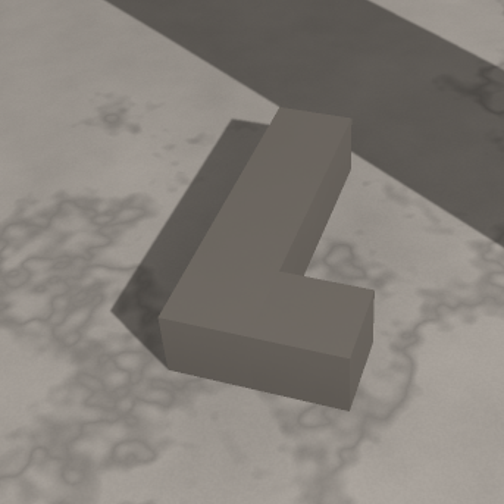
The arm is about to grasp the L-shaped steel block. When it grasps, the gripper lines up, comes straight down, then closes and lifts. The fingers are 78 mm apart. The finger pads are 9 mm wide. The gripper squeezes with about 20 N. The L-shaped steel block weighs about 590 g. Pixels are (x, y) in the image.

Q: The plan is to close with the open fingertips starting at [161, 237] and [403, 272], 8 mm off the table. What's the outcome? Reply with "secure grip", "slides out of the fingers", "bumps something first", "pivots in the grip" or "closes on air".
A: secure grip
